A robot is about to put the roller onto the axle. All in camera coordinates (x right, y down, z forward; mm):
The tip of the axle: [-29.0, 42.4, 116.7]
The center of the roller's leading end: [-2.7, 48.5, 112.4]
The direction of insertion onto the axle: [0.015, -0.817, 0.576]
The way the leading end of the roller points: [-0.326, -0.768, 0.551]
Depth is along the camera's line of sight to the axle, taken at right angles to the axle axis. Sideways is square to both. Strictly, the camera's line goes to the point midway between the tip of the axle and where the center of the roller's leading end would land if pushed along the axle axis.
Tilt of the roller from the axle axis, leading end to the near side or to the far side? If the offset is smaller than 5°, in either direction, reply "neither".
neither
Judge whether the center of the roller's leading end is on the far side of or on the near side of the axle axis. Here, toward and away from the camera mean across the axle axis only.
near side
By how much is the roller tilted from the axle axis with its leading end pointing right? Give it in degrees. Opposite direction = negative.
-19.7
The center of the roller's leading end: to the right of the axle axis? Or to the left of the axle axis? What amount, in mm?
right, 26.2 mm
